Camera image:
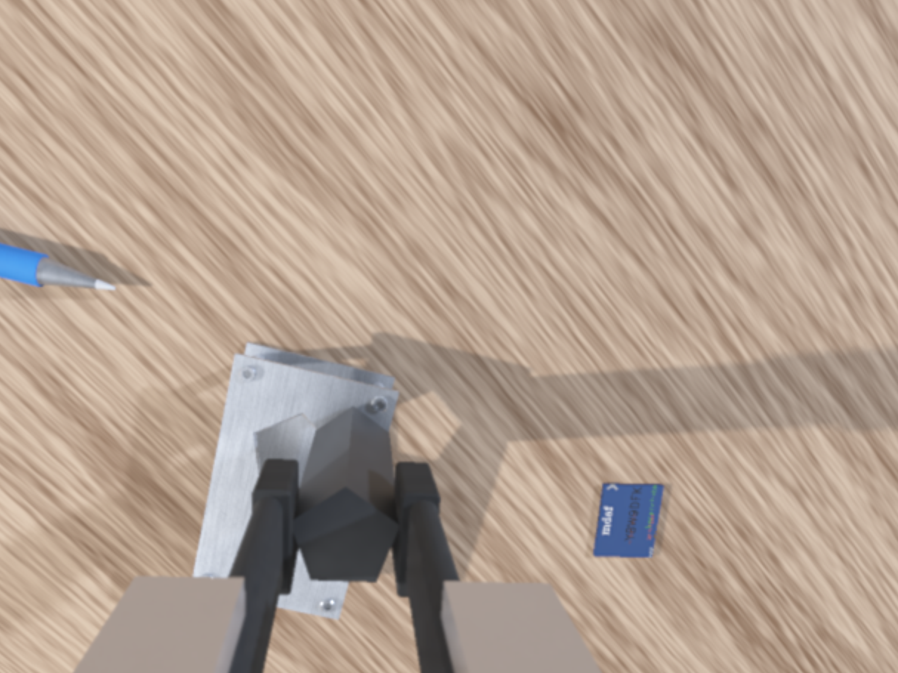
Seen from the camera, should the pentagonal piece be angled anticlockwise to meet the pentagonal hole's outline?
No
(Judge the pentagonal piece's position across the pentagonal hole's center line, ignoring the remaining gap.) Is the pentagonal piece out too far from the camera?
No
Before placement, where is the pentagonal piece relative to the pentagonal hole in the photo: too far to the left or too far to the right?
It's too far to the right.
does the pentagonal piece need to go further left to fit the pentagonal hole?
yes
